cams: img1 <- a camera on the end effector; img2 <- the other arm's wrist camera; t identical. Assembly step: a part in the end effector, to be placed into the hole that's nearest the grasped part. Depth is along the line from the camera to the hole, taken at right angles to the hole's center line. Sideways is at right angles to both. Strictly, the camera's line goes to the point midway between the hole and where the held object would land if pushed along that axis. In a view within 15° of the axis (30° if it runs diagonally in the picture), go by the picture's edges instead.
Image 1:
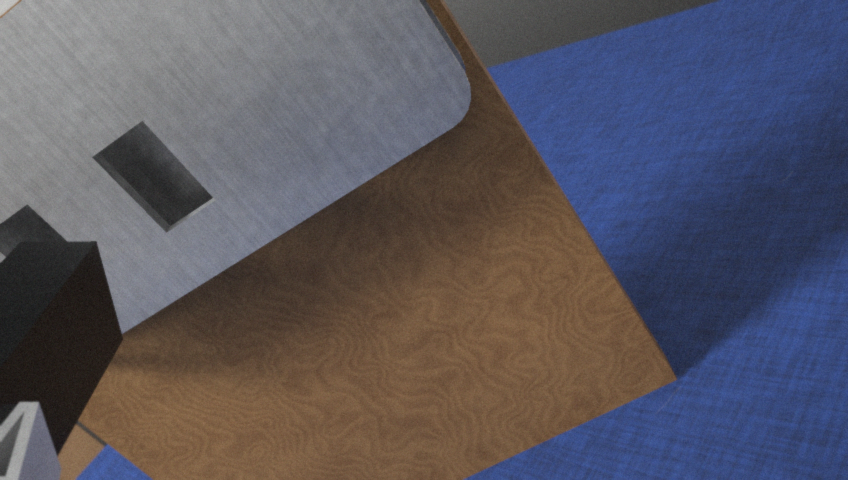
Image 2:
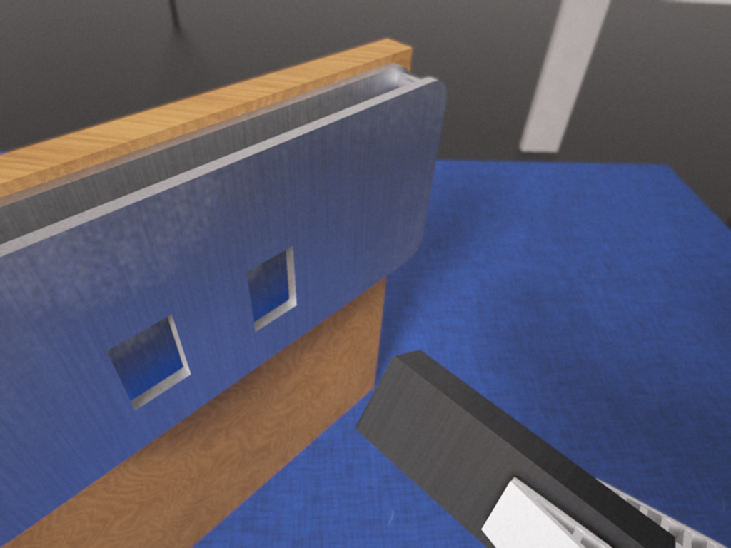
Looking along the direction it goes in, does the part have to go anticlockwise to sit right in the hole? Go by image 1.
Yes
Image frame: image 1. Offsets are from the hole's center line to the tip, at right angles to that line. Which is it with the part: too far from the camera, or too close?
Too far from the camera, 1.1 mm.
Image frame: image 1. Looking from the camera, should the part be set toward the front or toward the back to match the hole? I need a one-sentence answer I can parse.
It should be set toward the front.
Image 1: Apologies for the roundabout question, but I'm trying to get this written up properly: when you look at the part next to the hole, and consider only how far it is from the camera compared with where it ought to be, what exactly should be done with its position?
Move it closer to the camera
